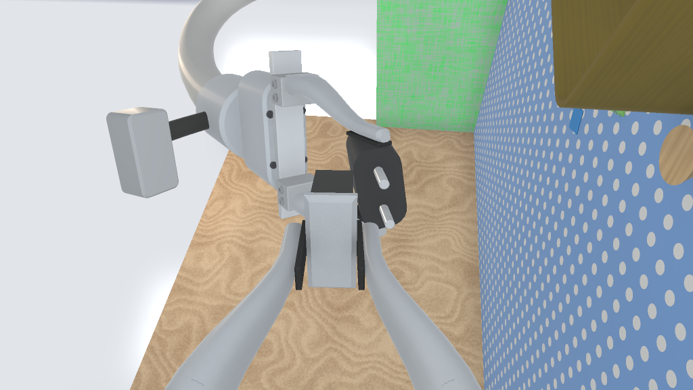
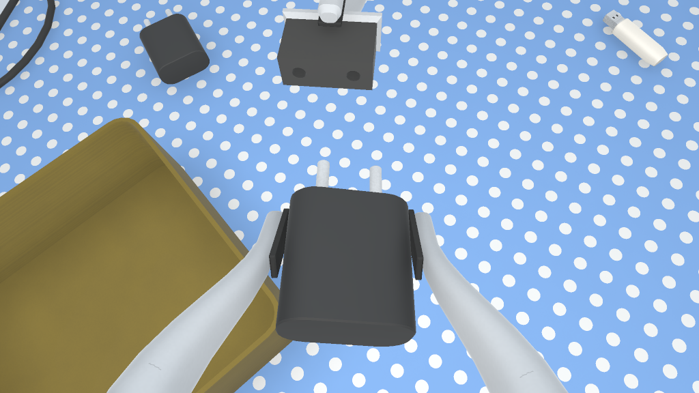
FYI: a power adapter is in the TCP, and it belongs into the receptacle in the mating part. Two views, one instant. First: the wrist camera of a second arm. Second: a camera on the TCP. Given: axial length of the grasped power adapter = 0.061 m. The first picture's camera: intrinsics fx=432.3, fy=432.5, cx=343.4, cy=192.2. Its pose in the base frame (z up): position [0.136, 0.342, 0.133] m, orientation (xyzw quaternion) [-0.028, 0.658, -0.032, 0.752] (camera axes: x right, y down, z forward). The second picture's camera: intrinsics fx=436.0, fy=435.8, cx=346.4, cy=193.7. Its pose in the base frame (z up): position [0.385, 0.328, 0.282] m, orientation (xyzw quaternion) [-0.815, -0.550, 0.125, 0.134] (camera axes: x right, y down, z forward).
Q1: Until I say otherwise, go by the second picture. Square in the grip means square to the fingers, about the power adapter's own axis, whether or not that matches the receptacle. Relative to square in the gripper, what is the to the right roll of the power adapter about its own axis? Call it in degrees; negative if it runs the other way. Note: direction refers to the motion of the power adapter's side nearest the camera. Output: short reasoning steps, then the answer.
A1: Across its leading end, its midline runs from (317, 162) to (381, 168)
Square in the fingers, that would run from (317, 165) to (381, 165)
So it's rolled about 9° to the right
Final answer: 9

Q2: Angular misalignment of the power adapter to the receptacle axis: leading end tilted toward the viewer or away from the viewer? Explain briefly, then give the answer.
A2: Leading end at (349, 165)
50 mm back along its center line: (346, 298)
If it were straight, that would be at (333, 302)
The difference has a component of 4.9 px toward the viewer
At about 0.83 px/mm, that's 4.9 / 0.83 = 5.9 mm
Its rear end leans asin(5.9 / 50) = 7° that way, so its leading end points away from the viewer
Final answer: Away

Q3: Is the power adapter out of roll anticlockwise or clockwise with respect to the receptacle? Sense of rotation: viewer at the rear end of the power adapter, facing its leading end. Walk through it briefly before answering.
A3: Across its leading end, its midline runs from (317, 162) to (381, 168)
Matched to the receptacle, that would run from (317, 165) to (381, 165)
So it's rolled about 9° clockwise
Final answer: Clockwise

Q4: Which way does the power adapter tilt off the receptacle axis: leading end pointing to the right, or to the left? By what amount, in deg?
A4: 4 degrees left

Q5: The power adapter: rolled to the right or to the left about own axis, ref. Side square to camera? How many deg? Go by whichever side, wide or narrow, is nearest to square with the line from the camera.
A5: 8 degrees right

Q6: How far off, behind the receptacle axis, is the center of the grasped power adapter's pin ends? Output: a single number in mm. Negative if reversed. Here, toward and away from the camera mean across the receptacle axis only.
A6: 19.5

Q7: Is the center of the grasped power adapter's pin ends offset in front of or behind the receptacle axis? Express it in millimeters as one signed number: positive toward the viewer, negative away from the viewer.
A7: -19.5
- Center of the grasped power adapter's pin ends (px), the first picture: (387, 205)
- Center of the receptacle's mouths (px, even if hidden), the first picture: (335, 210)
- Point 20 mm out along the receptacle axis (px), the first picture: (337, 186)
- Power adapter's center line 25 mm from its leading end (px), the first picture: (378, 184)
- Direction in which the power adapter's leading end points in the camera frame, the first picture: [0.07, 0.37, -0.92]
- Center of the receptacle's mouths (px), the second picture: (326, 74)
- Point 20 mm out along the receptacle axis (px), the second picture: (318, 120)
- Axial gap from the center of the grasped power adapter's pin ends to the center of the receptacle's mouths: 23.3 mm
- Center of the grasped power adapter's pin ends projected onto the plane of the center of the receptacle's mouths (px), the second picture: (355, 114)
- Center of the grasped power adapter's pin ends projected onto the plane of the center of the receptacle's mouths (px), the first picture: (390, 234)
